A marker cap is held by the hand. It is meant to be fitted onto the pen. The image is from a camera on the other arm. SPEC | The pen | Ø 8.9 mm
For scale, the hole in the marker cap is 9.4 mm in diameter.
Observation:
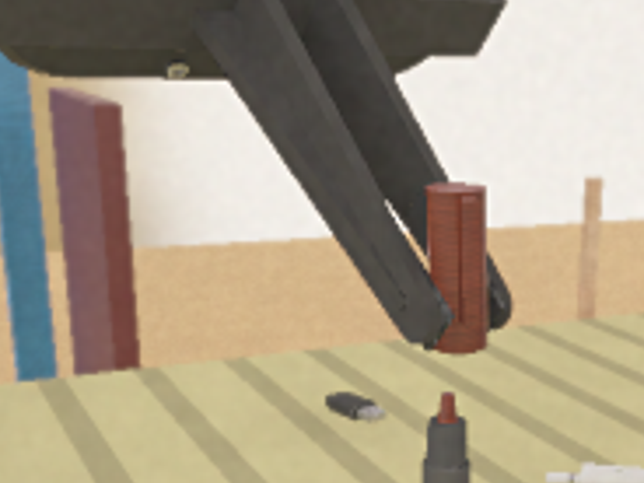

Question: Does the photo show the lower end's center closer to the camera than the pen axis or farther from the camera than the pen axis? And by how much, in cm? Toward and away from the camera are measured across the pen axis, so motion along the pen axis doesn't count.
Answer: Can't tell exactly from this view: probably between 0.90 cm closer and 0.20 cm farther. A closer look or another angle would help.
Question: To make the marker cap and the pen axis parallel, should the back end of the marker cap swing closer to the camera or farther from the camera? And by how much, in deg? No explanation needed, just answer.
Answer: 1.8° farther
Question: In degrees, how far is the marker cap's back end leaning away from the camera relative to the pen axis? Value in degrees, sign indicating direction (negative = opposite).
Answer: -1.8
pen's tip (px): (447, 393)
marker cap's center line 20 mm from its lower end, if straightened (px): (461, 249)
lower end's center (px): (459, 346)
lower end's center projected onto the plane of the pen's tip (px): (458, 397)
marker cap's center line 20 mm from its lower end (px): (457, 249)
